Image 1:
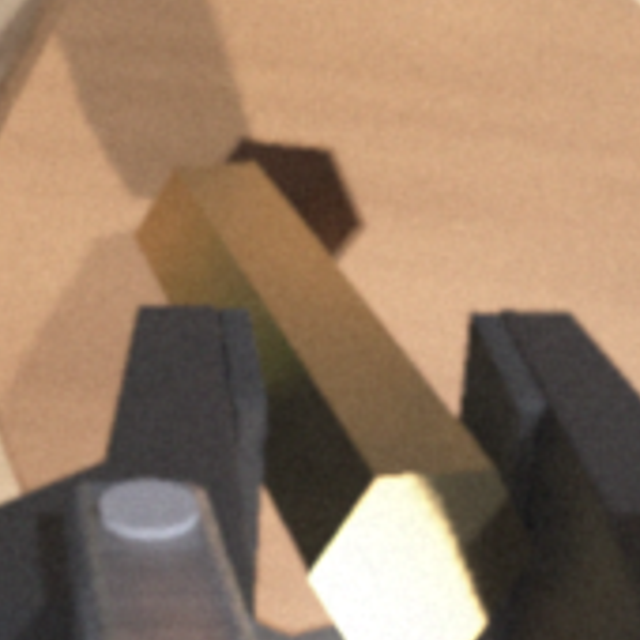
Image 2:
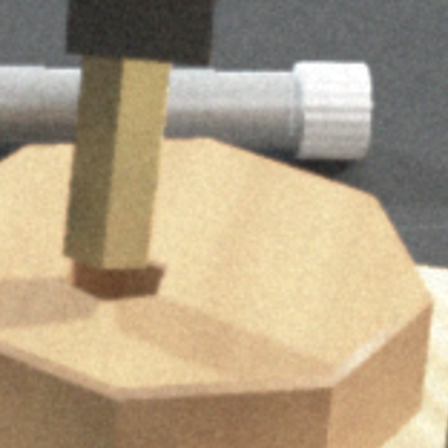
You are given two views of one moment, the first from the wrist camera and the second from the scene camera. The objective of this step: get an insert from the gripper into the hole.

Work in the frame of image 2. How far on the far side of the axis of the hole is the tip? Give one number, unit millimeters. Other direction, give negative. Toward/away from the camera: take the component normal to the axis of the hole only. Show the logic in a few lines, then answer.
Image 2: tip at (106, 253), hole at (114, 273)
Image 1: tip at (212, 230), hole at (275, 217)
Let g be the gap along the axis, d the offset away from image 2's camera, and s the offset to the right in image 2
s ≈ -1.4 mm
In image 2 it looks 2.7 mm out along the axis: 0.87 g + 0.49 d = 2.7
In image 1 it looks -5.6 mm across the axis (right is positive): 0.97 d - 0.23 s = -5.6
Solving: g = 6.5 mm, d = -6.1 mm
Final answer: -6.1
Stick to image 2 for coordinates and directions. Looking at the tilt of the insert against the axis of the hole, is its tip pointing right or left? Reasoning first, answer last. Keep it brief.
Tip at (106, 253)
20 mm back along its center line: (120, 118)
If it were straight, that would be at (114, 127)
The difference has a component of 5.3 px right
At about 7.13 px/mm, that's 5.3 / 7.13 = 0.7 mm
Its rear end leans asin(0.7 / 20) = 2° that way, so its tip points left
Final answer: left
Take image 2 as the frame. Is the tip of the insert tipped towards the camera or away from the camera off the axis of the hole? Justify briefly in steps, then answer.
Tip at (106, 253)
20 mm back along its center line: (120, 118)
If it were straight, that would be at (114, 127)
The difference has a component of 11.6 px away from the camera
At about 3.23 px/mm, that's 11.6 / 3.23 = 3.6 mm
Its rear end leans asin(3.6 / 20) = 10° that way, so its tip points towards the camera
Final answer: towards
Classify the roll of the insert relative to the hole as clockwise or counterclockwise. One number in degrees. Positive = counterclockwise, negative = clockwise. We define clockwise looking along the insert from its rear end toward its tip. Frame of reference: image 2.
5
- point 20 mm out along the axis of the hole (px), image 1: (298, 300)
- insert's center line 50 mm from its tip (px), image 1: (408, 537)
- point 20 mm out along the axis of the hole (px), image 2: (123, 150)
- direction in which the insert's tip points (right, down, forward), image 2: [-0.10, 0.96, 0.27]
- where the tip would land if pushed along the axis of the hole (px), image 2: (103, 293)
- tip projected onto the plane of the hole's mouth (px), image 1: (208, 206)
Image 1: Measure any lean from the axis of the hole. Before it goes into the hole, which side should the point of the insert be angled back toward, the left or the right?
It should be angled back toward the right.
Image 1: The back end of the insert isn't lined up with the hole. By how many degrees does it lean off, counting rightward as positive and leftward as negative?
+10°
